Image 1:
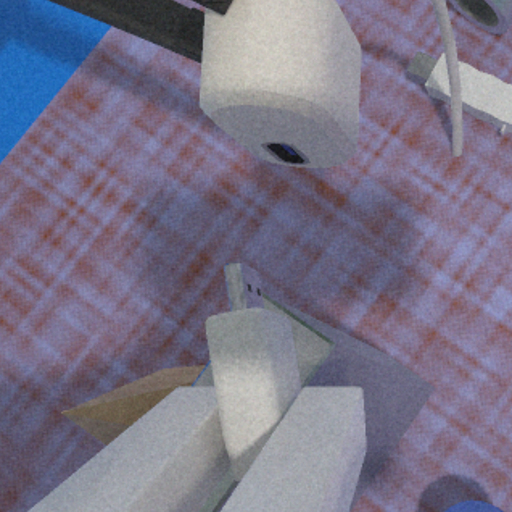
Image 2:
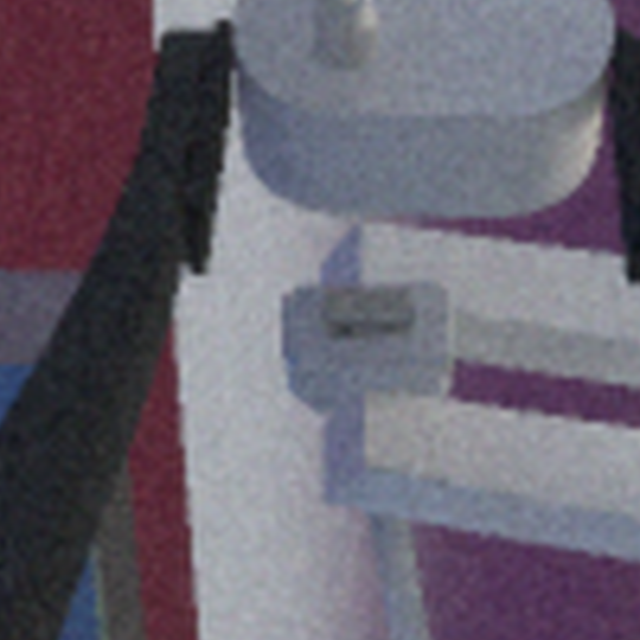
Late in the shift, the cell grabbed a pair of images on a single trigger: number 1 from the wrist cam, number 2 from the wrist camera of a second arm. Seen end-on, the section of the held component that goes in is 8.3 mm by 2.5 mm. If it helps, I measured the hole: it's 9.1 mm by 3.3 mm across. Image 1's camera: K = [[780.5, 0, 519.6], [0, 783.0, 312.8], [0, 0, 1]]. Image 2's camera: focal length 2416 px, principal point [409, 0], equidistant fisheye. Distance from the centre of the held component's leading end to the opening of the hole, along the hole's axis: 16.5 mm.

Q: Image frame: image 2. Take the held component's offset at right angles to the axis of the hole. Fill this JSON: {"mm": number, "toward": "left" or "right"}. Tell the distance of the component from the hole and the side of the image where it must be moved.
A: {"mm": 1.7, "toward": "left"}
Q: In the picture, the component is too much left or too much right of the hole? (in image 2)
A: Too much right
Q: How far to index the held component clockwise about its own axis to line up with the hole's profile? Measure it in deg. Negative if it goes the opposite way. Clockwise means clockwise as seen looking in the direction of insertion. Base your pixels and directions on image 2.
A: -2
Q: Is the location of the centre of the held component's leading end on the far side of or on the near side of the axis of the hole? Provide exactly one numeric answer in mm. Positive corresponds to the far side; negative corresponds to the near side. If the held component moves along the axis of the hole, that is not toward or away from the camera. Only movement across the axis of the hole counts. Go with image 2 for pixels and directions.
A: -4.8
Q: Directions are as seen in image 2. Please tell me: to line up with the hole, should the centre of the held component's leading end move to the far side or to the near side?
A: far side
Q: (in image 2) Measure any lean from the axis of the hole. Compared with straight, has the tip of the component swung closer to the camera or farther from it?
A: closer
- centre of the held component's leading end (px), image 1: [241, 267]
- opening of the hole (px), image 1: [286, 153]
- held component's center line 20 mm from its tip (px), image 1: [265, 413]
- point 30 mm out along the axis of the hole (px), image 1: [275, 369]
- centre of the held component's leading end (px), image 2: [366, 303]
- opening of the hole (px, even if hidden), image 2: [345, 154]
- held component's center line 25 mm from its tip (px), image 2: [370, 370]
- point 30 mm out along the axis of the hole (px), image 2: [346, 326]
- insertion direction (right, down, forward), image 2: [0.02, -0.57, -0.82]
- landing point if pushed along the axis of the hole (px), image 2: [366, 206]
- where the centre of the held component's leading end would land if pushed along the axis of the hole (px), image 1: [247, 149]
